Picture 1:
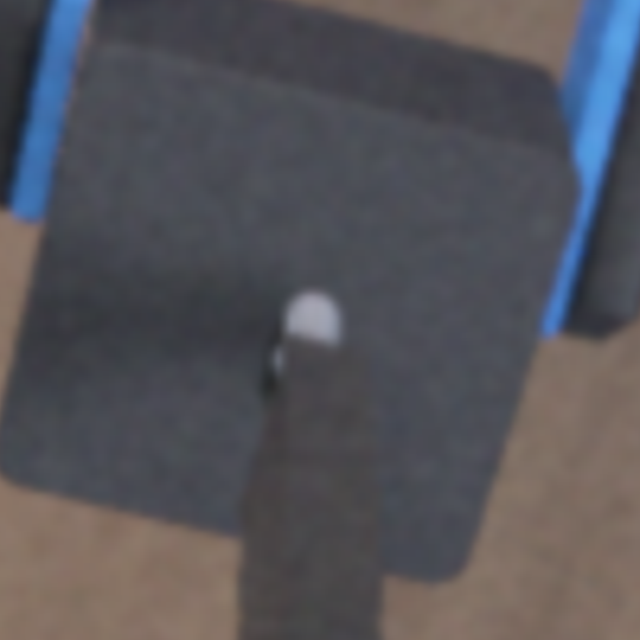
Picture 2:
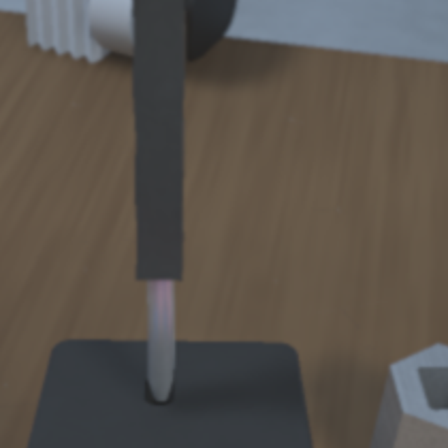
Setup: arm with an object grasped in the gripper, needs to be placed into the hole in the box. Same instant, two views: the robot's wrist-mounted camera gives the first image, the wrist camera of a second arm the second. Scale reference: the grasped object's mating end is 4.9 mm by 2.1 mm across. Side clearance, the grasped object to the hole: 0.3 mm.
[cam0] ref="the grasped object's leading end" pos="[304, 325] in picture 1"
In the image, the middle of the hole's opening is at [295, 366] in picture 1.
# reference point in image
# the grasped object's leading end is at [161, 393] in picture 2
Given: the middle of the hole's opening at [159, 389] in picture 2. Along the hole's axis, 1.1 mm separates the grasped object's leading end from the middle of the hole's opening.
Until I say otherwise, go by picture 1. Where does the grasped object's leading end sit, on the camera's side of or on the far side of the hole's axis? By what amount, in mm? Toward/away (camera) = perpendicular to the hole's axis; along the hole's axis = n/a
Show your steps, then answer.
Picture 1: tip at [304, 325], hole at [295, 366]
Picture 2: tip at [161, 393], hole at [159, 389]
Let g be the gap along the axis, d the offset away from picture 1's camera, and s the offset to the right in picture 1
s ≈ 0.4 mm
In picture 1 it looks -2.0 mm out along the axis: 0.36 g + 0.93 d = -2.0
In picture 2 it looks -0.4 mm out along the axis: 0.85 g + 0.51 d - 0.11 s = -0.4
Solving: g = 1.1 mm, d = -2.6 mm
=> camera's side, 2.6 mm

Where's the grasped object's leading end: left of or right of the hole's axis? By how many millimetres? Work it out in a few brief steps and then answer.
Tip at [304, 325], hole at [295, 366]
Gap along the axis ≈ 1.1 mm
Pushed straight in, it lands at [304, 317]
Its miss has a component of 9.1 px right
Scale that way ≈ 20.62 px/mm
Offset = 9.1 / 20.62 = 0.4 mm
=> right, 0.4 mm
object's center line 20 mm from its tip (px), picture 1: [305, 493]
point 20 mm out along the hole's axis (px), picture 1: [294, 537]
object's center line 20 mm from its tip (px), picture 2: [160, 182]
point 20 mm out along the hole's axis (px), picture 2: [159, 183]
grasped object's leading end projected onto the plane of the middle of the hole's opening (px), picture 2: [161, 404]
